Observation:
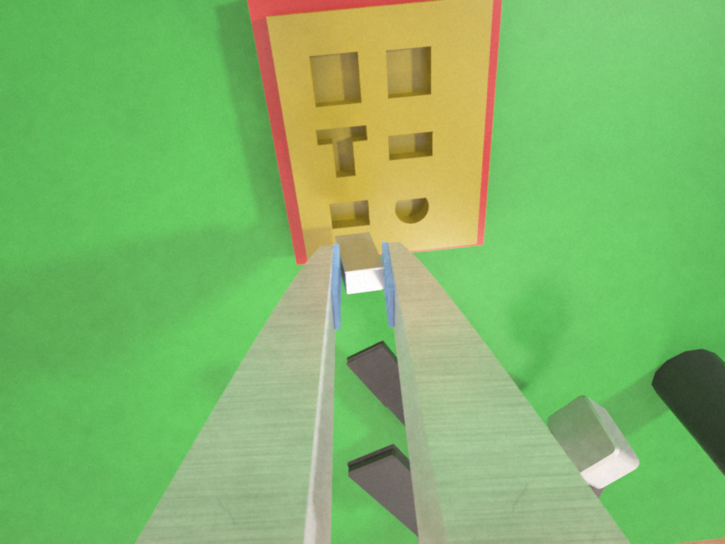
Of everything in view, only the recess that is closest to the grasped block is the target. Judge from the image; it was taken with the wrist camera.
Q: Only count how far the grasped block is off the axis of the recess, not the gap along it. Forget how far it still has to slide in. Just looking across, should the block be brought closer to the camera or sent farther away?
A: closer
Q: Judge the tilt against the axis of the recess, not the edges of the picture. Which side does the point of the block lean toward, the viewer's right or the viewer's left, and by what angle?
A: The viewer's left, 5.8°
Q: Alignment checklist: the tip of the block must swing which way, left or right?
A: right
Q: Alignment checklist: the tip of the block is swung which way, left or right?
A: left
